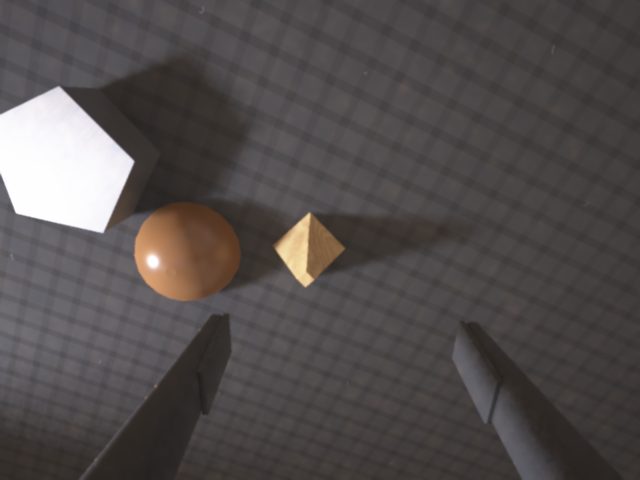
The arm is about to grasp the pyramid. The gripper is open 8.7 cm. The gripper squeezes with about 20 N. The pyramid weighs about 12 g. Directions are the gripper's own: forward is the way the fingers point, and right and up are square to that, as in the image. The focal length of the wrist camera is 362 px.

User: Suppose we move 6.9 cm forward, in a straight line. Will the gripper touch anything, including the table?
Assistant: No.

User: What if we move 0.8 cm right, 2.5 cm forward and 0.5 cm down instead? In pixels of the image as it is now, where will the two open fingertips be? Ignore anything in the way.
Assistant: [263, 310] and [453, 316]

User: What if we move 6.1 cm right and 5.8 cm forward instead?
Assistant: [370, 271] and [532, 276]
